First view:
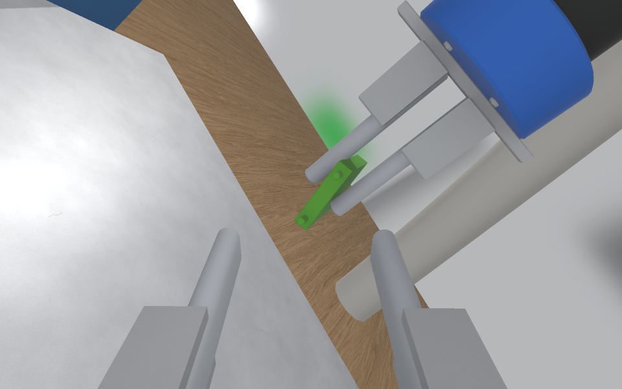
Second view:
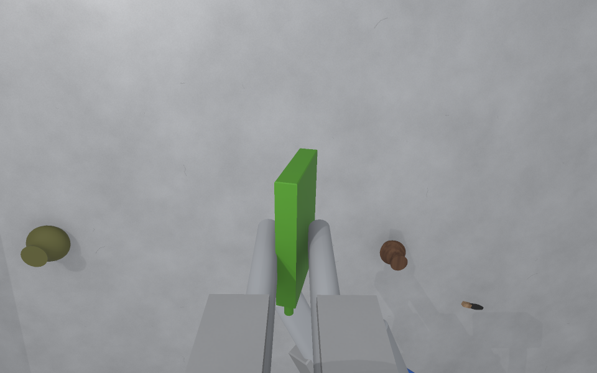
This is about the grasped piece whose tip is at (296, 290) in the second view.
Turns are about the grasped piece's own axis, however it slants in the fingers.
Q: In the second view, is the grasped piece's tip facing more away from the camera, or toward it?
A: away

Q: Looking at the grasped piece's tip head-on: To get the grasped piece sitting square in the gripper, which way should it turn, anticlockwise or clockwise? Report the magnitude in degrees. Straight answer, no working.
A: 13.4° clockwise
